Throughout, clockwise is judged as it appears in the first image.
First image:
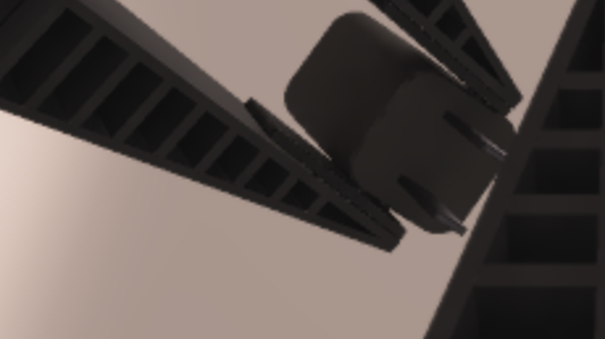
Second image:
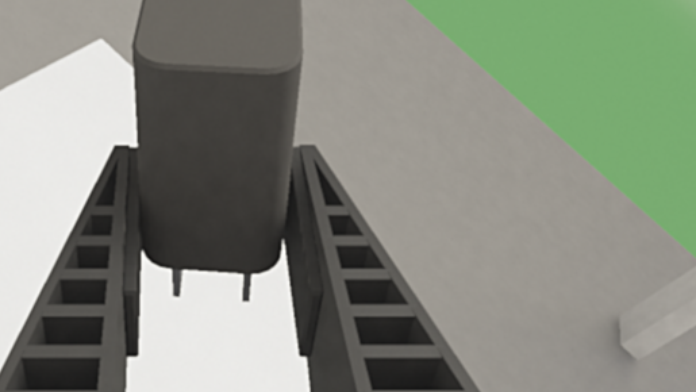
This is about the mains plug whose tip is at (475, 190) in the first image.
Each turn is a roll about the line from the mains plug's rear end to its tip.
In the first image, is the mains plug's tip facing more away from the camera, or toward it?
toward
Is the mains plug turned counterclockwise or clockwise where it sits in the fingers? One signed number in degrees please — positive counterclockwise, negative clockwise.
6
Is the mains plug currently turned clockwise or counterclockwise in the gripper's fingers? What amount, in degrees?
6° counterclockwise
